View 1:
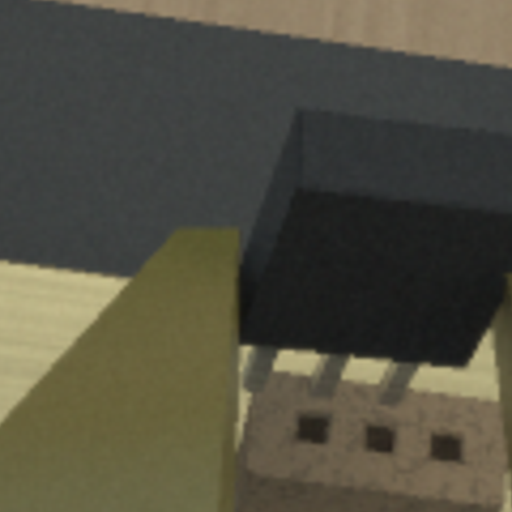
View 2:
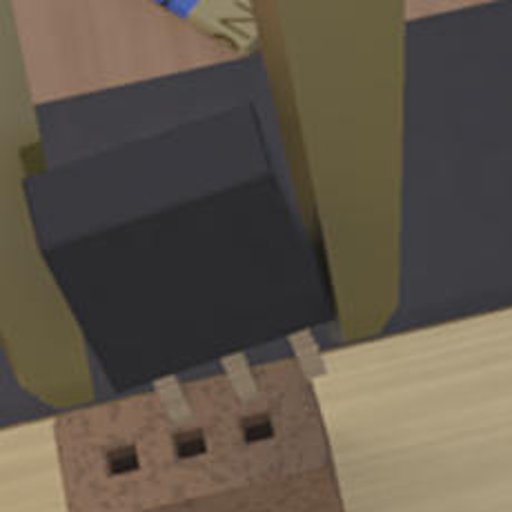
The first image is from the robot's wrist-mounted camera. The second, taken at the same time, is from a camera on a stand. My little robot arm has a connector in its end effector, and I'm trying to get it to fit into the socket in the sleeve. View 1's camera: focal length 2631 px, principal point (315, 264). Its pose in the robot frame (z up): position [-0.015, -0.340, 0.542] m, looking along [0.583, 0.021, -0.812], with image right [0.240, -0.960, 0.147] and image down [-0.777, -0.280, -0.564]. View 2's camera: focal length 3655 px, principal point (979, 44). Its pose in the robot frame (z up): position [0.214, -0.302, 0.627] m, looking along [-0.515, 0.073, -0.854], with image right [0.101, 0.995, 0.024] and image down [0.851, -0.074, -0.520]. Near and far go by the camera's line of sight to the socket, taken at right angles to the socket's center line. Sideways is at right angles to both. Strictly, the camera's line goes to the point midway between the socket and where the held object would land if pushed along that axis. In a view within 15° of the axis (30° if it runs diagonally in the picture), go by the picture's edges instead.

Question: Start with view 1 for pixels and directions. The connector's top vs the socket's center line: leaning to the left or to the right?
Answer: right
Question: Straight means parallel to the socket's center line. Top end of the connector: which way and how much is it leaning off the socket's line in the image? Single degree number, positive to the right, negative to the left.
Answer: 4°
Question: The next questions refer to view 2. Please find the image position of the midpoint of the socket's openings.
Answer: (189, 441)
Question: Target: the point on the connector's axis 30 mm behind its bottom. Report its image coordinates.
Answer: (150, 182)
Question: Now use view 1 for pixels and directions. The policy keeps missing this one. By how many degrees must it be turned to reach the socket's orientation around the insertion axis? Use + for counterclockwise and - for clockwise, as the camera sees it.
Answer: -4°
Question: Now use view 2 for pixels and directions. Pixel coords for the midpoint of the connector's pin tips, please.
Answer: (249, 391)
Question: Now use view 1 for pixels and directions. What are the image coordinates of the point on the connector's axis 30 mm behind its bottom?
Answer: (419, 169)
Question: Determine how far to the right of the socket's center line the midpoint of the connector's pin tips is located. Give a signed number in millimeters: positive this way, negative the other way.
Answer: -5.2
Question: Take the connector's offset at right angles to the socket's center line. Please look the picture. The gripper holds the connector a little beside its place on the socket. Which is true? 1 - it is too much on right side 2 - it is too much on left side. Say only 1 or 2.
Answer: 2
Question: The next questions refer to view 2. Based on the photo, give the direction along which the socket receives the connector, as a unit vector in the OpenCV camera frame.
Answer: [-0.02, 0.52, 0.85]
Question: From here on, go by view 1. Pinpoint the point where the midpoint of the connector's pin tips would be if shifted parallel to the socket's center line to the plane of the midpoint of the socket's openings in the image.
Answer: (309, 428)
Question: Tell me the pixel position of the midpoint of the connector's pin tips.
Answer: (320, 389)
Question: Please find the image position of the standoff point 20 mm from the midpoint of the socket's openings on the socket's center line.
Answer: (428, 288)
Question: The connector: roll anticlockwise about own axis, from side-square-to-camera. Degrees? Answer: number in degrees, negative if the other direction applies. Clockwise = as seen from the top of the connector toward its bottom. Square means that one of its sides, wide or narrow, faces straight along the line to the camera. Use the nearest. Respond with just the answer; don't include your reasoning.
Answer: +21
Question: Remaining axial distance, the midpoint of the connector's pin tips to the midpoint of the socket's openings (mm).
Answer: 5.5 mm
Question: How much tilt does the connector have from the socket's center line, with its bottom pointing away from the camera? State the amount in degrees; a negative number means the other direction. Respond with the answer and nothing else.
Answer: +2
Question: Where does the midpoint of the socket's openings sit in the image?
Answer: (379, 437)
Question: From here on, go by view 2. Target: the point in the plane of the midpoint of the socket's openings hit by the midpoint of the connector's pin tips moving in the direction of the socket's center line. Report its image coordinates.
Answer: (259, 423)
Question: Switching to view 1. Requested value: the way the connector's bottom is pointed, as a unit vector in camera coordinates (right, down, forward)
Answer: [-0.21, 0.51, 0.84]
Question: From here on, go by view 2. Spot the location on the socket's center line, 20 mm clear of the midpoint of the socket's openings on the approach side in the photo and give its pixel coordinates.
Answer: (144, 320)
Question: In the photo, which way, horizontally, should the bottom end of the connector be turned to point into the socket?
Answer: Left
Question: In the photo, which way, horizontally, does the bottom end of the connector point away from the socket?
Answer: Right
